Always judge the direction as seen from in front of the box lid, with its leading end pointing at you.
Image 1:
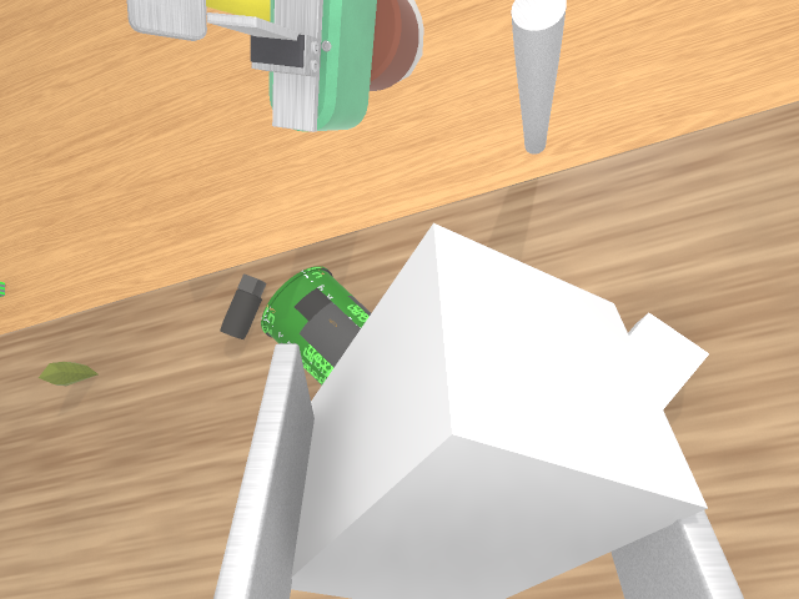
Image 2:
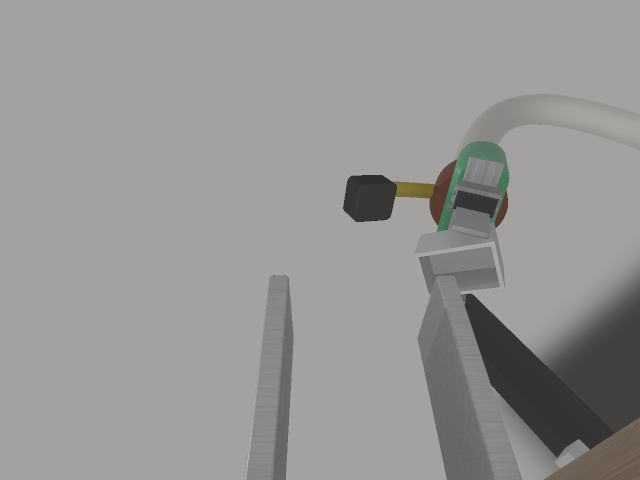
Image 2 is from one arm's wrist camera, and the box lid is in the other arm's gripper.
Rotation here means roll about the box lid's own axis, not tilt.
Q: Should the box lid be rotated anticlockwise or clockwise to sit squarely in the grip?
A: clockwise
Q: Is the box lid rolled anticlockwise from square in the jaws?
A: yes
